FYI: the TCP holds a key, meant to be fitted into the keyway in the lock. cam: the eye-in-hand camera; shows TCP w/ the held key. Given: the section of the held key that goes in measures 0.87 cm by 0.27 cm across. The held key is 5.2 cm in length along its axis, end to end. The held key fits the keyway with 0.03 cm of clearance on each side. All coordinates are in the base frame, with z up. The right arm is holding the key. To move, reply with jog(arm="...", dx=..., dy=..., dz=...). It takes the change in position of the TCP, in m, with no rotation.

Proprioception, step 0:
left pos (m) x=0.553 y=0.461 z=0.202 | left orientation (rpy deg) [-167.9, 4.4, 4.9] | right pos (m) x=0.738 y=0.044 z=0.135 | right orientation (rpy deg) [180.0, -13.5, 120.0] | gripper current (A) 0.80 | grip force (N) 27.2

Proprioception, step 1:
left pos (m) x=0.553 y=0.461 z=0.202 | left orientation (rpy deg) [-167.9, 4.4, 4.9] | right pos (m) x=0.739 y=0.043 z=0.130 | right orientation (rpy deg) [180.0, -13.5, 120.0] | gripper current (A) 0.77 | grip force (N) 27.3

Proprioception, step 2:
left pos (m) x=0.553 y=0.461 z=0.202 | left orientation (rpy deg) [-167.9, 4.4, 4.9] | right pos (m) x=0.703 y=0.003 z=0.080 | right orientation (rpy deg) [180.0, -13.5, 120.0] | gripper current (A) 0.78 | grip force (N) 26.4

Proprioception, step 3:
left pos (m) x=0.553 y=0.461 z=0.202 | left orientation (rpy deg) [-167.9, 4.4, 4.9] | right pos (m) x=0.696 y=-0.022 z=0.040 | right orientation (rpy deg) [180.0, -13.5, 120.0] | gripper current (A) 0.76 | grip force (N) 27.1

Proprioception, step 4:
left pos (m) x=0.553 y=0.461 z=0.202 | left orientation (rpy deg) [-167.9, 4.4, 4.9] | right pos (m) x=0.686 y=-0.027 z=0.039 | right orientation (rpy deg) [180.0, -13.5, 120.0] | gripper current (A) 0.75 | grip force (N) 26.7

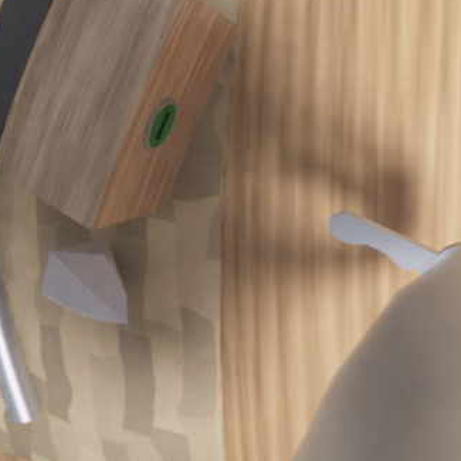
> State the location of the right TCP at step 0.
x=0.738 y=0.044 z=0.135
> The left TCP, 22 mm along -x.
jog(arm="left", dx=-0.022, dy=0.000, dz=0.000)
